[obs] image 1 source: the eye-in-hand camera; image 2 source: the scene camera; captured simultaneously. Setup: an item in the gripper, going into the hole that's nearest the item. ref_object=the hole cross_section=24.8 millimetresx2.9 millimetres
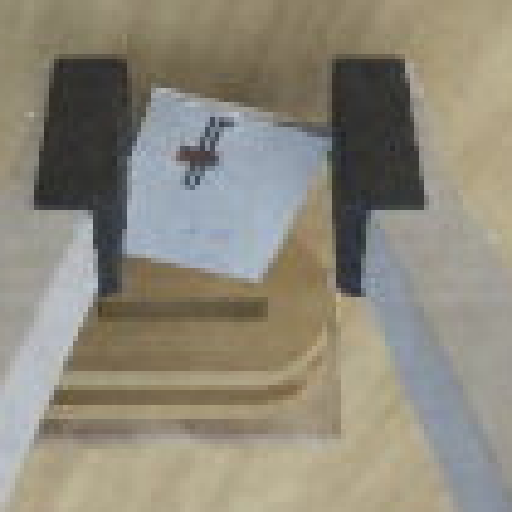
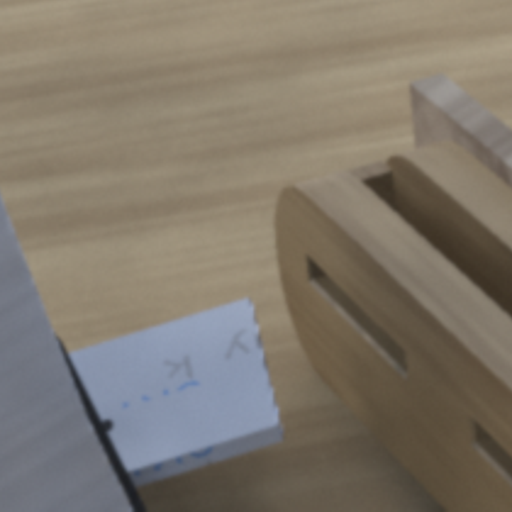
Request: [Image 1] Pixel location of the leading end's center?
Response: (179, 260)
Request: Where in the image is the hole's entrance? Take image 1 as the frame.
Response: (181, 308)
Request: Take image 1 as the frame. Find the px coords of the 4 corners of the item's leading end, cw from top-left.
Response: (97, 237), (260, 270), (259, 282), (95, 248)
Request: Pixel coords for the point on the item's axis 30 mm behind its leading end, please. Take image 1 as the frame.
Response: (240, 122)
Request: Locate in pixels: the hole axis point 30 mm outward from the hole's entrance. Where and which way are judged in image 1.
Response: (175, 209)
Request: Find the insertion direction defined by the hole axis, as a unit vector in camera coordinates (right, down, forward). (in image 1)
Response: [0.00, 0.53, 0.85]
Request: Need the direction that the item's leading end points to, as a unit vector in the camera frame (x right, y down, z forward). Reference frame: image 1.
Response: [-0.29, 0.64, 0.71]
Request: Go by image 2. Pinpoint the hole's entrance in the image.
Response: (355, 315)
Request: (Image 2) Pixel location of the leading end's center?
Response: (267, 366)
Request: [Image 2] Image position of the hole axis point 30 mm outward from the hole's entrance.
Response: (89, 399)
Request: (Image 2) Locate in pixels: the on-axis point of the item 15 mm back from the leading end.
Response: (128, 409)
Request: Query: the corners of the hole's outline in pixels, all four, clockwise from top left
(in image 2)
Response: (307, 257), (404, 352), (406, 377), (309, 280)
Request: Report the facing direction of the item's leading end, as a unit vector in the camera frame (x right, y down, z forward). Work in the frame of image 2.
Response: [0.95, -0.28, 0.11]
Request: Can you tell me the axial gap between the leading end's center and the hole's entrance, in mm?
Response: 10.6 mm
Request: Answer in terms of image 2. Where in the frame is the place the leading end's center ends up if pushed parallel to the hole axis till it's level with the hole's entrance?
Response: (358, 337)
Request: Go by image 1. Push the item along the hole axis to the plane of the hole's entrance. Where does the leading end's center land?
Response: (181, 292)
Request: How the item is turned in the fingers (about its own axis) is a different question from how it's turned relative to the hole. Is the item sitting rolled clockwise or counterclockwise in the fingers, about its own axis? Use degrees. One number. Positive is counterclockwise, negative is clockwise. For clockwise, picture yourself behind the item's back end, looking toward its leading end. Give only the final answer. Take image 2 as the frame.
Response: -2
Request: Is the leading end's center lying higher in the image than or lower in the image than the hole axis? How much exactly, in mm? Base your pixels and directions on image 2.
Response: lower, 2.3 mm
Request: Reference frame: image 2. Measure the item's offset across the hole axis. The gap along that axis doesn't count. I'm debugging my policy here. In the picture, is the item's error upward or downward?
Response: Downward
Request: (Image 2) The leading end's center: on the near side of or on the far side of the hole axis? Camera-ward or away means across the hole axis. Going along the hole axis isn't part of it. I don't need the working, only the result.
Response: far side
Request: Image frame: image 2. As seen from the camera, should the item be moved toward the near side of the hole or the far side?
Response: near
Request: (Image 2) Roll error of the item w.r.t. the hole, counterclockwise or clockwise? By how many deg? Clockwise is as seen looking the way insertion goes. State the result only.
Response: clockwise, 3°
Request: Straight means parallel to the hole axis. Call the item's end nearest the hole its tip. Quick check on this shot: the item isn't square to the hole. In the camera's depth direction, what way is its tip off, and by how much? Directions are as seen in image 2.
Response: Toward the camera, 19°
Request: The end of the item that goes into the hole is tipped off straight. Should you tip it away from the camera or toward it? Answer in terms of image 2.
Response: away
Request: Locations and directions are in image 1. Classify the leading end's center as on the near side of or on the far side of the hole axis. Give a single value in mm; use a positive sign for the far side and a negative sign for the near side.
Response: 2.6
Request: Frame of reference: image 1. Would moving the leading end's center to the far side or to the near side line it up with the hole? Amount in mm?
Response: near side, 2.6 mm
